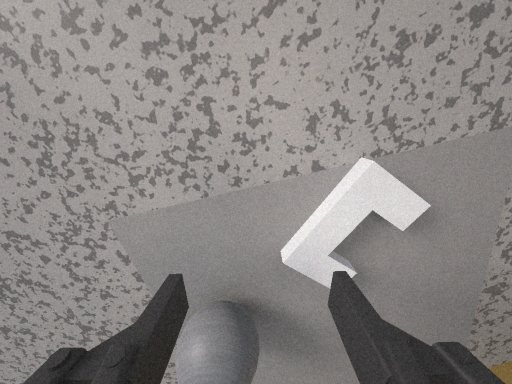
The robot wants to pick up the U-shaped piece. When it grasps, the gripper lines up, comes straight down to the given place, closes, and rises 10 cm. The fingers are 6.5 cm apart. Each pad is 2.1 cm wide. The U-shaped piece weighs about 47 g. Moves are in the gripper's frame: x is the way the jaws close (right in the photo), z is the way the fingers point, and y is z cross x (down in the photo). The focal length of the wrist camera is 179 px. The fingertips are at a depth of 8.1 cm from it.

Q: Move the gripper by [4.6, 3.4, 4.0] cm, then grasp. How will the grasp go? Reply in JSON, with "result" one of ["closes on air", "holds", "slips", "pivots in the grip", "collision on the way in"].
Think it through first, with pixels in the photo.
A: Open fingertips: [276, 277] and [366, 276]
Their height above the table: 2.3 cm
Way in: clear.
Between the pads: nothing. They close 1.0 cm short of it.
Answer: {"result": "closes on air"}

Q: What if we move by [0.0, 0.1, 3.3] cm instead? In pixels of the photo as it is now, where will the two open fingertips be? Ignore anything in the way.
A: [205, 246] and [309, 244]

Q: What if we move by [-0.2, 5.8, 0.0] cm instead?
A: [198, 367] and [313, 366]

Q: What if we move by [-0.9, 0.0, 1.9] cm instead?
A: [182, 261] and [300, 259]
